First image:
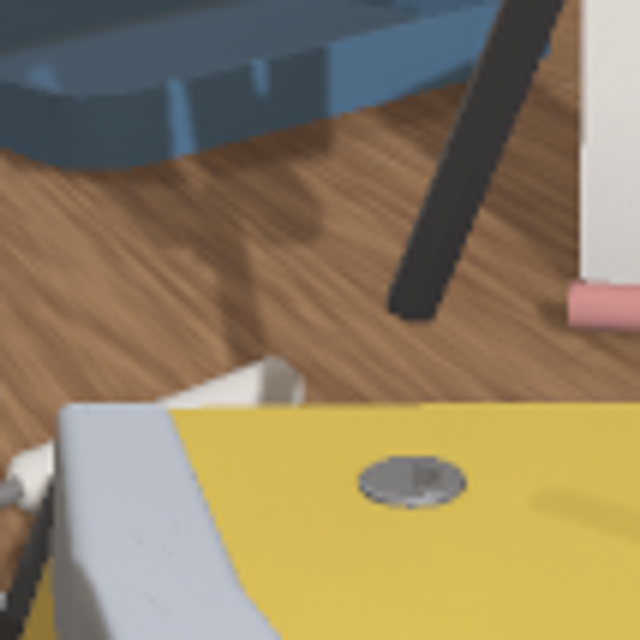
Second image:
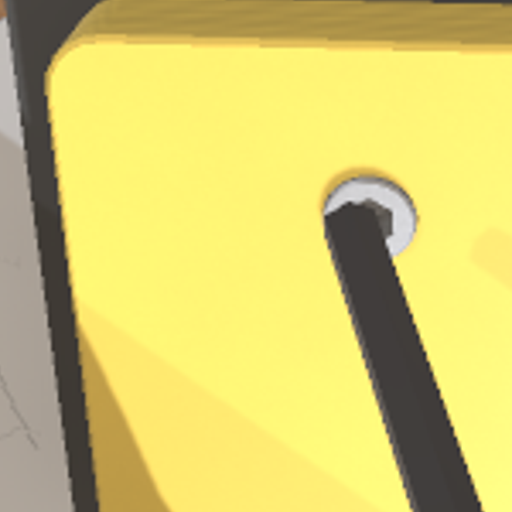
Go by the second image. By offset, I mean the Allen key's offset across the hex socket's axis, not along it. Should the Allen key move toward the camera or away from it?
away
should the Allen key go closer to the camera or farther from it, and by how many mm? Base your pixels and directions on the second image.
farther from the camera, 9.0 mm
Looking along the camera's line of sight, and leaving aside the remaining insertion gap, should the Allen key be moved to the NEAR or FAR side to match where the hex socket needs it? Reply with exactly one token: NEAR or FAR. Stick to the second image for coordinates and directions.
FAR
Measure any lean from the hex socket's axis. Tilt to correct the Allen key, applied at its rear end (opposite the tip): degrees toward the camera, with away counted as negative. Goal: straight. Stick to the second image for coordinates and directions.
6°
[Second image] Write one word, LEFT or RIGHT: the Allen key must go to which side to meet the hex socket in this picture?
RIGHT
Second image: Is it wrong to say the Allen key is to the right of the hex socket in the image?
Yes
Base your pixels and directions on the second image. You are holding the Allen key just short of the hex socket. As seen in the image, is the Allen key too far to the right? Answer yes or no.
No
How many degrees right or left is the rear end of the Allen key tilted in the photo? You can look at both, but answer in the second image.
21° right.
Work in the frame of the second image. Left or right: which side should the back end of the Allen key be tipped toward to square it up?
Left
